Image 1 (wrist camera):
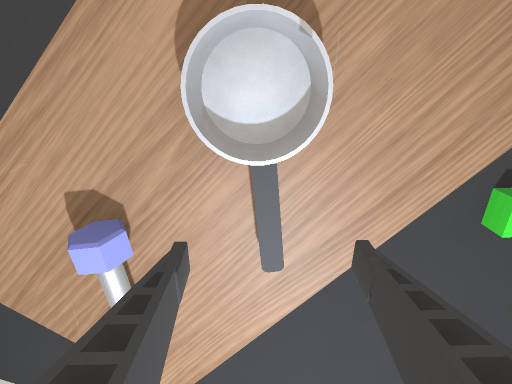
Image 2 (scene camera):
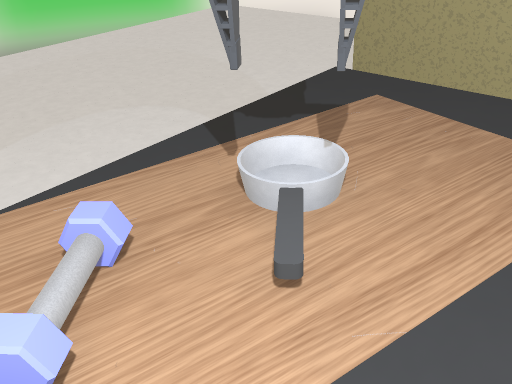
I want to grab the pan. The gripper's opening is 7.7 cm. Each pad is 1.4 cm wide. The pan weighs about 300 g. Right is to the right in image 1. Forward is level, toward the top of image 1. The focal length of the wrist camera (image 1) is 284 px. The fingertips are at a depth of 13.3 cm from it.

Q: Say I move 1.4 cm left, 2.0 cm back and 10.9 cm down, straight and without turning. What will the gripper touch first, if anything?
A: Nothing

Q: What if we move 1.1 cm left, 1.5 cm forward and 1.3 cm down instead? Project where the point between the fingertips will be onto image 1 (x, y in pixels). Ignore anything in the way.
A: (246, 213)
